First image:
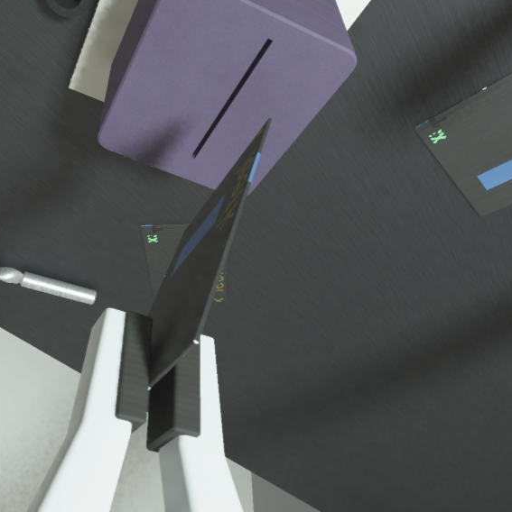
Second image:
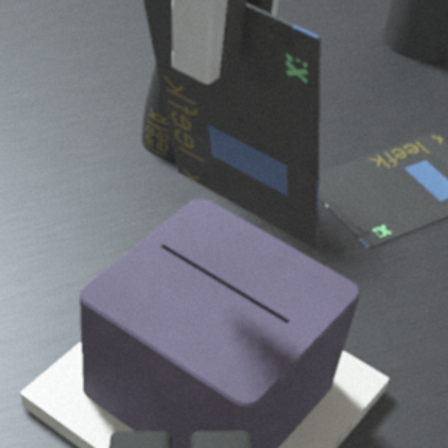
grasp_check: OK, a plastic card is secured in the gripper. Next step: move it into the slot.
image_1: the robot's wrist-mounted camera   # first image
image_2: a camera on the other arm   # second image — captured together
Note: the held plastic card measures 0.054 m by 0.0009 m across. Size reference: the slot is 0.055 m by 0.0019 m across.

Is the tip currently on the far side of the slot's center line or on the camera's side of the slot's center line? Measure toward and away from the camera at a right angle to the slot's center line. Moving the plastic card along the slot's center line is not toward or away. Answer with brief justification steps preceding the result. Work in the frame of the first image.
The first image: tip at [223, 181], slot at [227, 105]
The second image: tip at [245, 209], slot at [223, 282]
Let g be the gap along the axis, d the offset away from the first image's camera, and s the offset to the right in the first image
s ≈ -2.7 mm
In the first image it looks 23.7 mm out along the axis: 0.56 g + 0.83 d + 0.01 s = 23.7
In the second image it looks 23.8 mm out along the axis: 0.7 g + 0.02 d + 0.71 s = 23.8
Solving: g = 36.6 mm, d = 3.9 mm
Answer: Far side

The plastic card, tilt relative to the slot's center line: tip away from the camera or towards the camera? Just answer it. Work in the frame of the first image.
Away

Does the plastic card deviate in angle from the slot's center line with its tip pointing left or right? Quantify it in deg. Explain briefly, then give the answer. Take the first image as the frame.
Tip at [223, 181]
50 mm back along its center line: [182, 284]
If it were straight, that would be at [229, 306]
The difference has a component of 44.7 px left
At about 3.8 px/mm, that's 44.7 / 3.8 = 11.8 mm
Its back end leans asin(11.8 / 50) = 14° that way, so its tip points right
Answer: 14 degrees right

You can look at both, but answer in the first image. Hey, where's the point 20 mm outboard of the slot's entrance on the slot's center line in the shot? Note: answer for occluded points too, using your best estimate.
[229, 139]

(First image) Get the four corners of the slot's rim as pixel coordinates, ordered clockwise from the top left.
[267, 39], [272, 41], [194, 158], [190, 156]

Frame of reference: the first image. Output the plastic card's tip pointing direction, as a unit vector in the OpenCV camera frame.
[0.34, -0.65, 0.68]

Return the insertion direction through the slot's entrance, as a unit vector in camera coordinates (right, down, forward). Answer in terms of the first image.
[0.08, -0.77, 0.63]

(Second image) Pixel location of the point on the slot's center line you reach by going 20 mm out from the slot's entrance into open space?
[229, 240]

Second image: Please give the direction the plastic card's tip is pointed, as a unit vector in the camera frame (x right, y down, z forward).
[0.12, 0.46, 0.88]

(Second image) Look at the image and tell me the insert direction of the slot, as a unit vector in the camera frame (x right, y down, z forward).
[-0.07, 0.64, 0.76]

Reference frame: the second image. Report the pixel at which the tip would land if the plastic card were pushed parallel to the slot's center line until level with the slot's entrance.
[233, 289]

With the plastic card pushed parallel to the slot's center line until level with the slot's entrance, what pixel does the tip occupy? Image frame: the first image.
[220, 114]

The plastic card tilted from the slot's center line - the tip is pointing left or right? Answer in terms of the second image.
Right
